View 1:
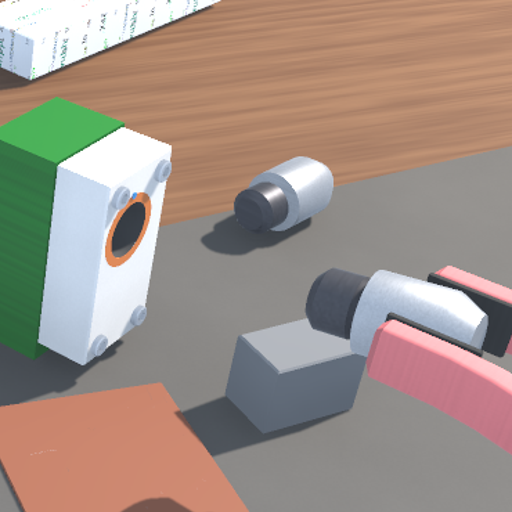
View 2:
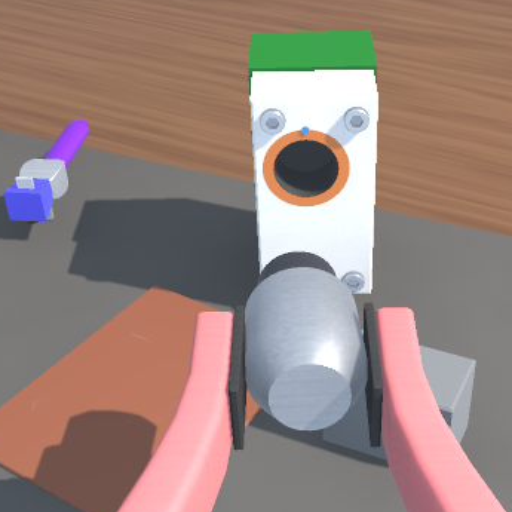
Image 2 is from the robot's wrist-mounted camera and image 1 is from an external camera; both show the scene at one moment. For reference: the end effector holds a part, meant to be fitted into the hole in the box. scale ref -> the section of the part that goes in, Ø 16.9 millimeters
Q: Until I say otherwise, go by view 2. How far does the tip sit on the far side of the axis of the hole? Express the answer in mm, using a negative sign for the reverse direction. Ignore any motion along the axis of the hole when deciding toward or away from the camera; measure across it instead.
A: -6.4

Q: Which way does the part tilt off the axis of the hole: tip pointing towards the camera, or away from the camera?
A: away

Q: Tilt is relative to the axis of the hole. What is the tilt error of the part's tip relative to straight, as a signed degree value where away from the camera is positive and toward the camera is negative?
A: +6°

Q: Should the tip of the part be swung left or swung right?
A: It should be swung right.

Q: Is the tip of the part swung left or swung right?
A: It's swung left.
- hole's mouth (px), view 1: (128, 229)
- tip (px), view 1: (315, 295)
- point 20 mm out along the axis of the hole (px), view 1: (188, 255)
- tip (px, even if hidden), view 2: (296, 280)
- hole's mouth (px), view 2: (306, 169)
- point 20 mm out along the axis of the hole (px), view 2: (307, 208)
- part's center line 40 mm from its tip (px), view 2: (309, 396)
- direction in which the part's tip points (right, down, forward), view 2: [-0.06, -0.51, 0.86]
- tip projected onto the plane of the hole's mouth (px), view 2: (295, 148)
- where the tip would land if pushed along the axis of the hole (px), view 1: (126, 214)

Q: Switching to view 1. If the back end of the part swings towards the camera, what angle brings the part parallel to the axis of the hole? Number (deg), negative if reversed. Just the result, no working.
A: -1
